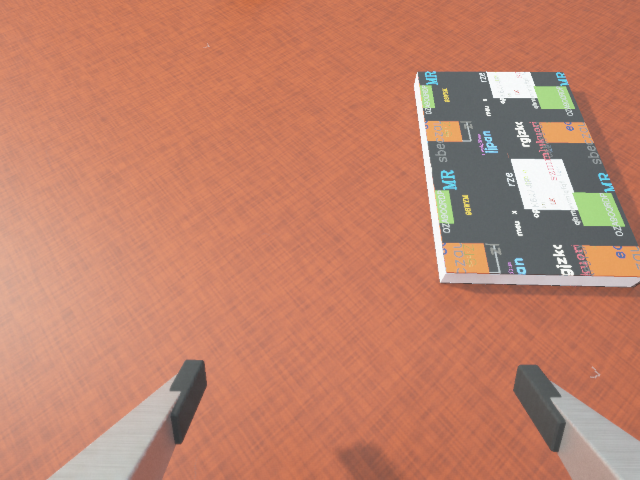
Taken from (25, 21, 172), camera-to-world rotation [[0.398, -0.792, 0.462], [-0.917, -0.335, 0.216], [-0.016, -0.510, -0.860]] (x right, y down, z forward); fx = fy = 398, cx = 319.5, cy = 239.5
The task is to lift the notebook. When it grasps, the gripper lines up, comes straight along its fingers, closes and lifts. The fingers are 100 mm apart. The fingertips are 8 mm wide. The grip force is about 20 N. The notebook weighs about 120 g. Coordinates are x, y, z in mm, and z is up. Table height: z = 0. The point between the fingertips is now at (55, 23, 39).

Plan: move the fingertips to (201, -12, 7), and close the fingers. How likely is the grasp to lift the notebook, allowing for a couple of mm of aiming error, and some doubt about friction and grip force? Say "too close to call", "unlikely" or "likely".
likely

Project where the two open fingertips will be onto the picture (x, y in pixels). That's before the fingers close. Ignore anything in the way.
(417, 158) and (603, 159)

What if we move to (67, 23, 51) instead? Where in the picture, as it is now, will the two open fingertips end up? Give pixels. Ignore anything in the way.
(215, 328) and (537, 332)

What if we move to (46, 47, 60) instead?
(95, 350) and (449, 355)
